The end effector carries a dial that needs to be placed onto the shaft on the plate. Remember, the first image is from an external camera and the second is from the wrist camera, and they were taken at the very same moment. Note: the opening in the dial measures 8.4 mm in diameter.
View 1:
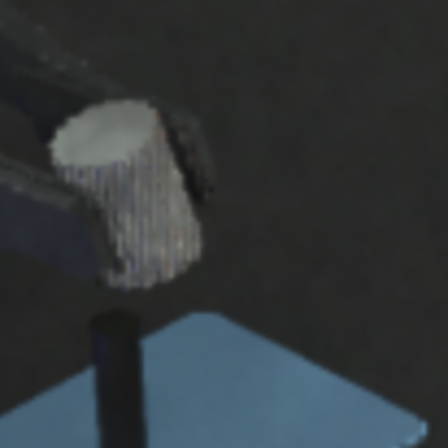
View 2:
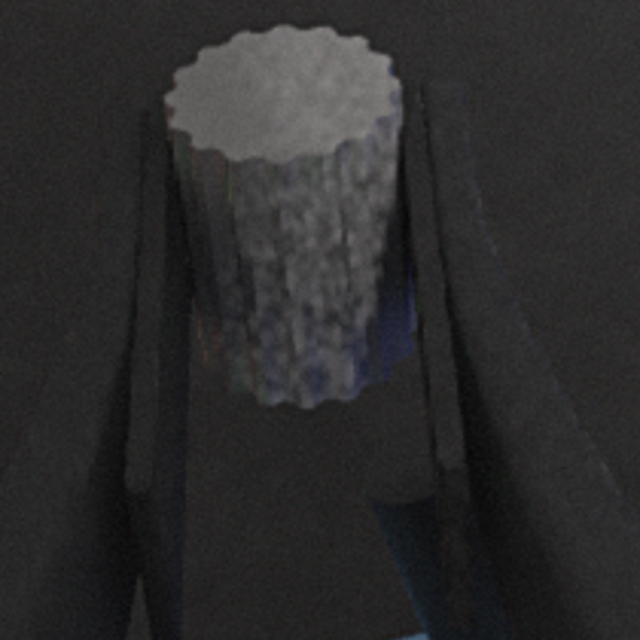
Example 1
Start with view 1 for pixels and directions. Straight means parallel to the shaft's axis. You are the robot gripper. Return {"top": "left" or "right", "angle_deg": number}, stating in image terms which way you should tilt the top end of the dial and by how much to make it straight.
{"top": "right", "angle_deg": 14}
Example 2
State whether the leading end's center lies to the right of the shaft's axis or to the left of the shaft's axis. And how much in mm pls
6 mm right
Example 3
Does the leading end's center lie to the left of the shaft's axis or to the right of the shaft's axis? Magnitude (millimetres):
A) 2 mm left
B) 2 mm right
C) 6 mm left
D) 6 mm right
D
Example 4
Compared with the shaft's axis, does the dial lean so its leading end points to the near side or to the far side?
far side
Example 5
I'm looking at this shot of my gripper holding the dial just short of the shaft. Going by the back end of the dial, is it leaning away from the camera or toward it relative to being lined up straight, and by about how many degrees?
Toward the camera, 5°
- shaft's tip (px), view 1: (115, 323)
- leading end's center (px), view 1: (149, 253)
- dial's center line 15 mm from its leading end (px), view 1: (120, 176)
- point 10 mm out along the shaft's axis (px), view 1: (111, 267)
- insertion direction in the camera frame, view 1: [0.07, 0.93, 0.36]
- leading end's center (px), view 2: (308, 330)
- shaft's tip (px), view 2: (410, 467)
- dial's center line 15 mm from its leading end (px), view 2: (291, 179)
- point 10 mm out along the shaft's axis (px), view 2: (371, 371)
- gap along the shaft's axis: 12 mm
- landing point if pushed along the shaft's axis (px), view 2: (357, 447)
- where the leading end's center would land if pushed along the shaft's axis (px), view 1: (153, 322)
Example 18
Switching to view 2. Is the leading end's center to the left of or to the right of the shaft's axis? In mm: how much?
3 mm left
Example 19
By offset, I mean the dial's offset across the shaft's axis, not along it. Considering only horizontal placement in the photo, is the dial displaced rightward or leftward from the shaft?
It's displaced leftward.
